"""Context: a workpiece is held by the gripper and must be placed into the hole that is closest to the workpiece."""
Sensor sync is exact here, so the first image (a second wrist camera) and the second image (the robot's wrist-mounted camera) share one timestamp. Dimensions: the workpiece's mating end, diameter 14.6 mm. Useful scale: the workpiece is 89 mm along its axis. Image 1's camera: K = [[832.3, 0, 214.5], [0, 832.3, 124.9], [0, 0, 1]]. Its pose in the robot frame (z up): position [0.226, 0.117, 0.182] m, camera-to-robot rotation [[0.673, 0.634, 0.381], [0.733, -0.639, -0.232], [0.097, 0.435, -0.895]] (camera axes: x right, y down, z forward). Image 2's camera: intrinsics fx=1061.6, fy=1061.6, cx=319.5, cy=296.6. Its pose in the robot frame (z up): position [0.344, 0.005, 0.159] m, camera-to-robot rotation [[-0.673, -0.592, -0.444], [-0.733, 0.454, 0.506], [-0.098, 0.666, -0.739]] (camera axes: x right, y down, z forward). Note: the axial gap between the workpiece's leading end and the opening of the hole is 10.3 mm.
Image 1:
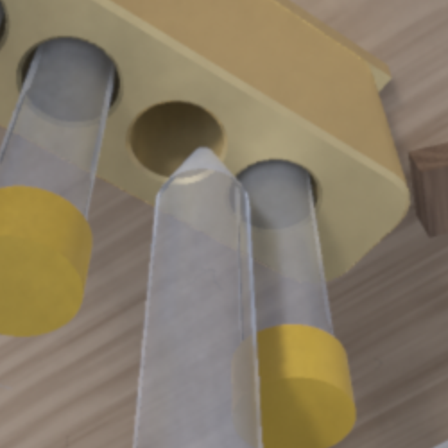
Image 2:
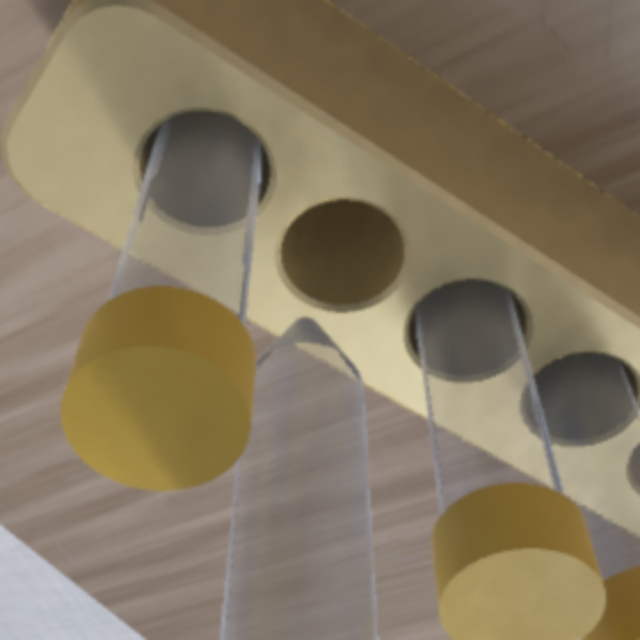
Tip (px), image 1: x=203, y=156
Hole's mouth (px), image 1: x=176, y=143
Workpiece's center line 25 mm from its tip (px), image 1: x=201, y=258
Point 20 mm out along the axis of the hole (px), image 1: x=171, y=214
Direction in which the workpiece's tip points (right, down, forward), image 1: [0.00, -0.56, 0.83]
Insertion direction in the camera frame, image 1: [0.00, -0.56, 0.83]
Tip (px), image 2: x=305, y=328
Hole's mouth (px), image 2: x=342, y=256
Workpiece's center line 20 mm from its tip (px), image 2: x=303, y=428
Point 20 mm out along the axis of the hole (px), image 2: x=345, y=343
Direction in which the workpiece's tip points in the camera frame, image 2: [0.00, -0.56, 0.83]
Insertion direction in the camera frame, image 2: [0.00, -0.56, 0.83]
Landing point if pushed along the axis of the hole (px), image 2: x=306, y=285
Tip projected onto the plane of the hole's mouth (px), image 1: x=204, y=122
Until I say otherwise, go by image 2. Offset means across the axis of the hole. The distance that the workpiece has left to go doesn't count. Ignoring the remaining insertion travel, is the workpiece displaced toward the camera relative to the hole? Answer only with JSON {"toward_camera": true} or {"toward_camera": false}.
{"toward_camera": false}
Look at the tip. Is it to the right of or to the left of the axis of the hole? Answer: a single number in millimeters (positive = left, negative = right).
5.1
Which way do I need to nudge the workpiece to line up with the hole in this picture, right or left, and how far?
Right, 5.1 mm
